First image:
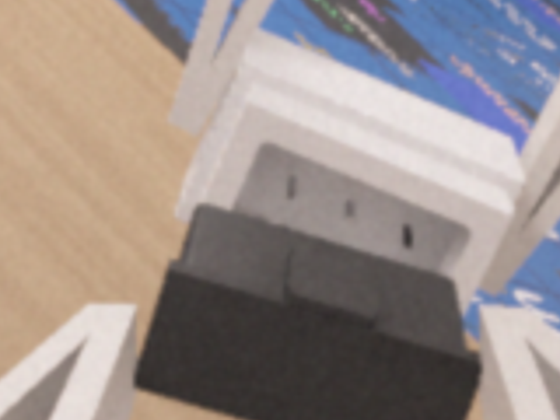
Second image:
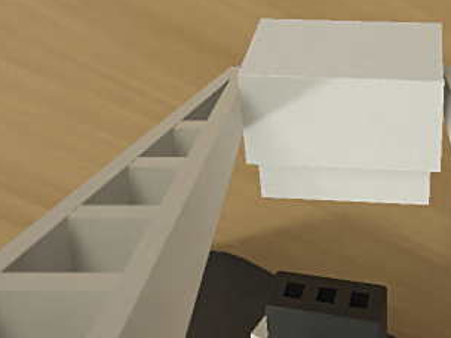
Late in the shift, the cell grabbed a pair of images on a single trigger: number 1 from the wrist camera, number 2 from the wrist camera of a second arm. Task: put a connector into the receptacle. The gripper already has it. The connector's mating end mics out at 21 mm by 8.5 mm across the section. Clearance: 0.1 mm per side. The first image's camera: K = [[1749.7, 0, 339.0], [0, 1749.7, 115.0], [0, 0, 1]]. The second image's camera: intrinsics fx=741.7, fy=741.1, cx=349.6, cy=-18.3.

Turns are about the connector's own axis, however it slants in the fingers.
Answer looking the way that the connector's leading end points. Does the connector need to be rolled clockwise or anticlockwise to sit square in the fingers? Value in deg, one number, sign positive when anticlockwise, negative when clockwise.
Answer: 17
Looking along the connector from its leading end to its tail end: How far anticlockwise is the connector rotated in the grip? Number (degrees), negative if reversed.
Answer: 17
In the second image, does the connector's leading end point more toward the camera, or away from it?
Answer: toward
